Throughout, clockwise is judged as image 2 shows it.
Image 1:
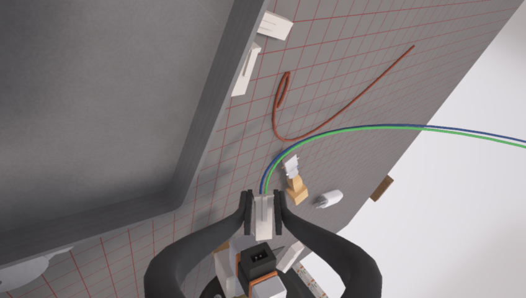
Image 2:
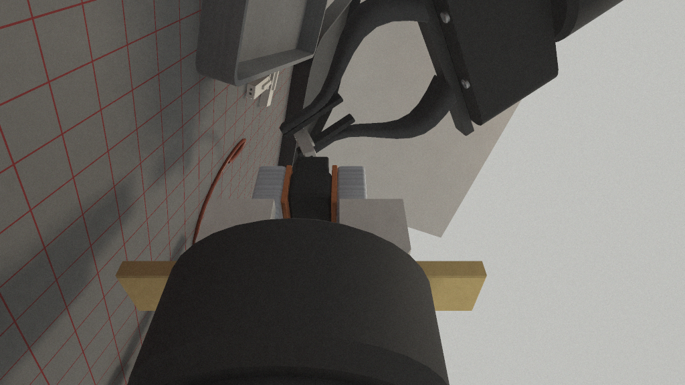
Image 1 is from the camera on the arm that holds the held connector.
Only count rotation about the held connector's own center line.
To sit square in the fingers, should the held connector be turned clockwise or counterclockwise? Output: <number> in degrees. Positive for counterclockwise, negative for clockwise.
+12
